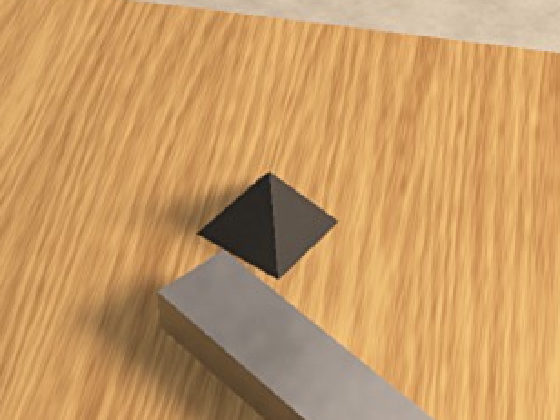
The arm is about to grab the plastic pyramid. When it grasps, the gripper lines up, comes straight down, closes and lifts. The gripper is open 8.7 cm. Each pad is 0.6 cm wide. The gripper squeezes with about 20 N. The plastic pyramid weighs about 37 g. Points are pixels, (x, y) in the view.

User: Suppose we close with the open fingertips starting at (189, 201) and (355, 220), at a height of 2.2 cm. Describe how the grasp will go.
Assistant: It slips out of the fingers as they lift.
